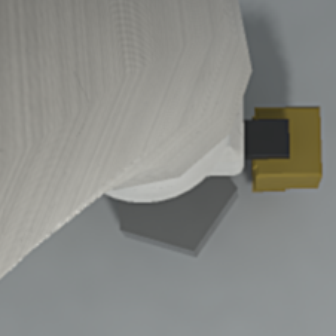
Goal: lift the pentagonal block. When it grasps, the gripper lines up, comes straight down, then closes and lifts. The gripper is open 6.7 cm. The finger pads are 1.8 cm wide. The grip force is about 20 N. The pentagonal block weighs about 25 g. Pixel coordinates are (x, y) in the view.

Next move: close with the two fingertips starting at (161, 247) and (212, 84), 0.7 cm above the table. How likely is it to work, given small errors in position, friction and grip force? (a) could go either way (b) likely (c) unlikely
a
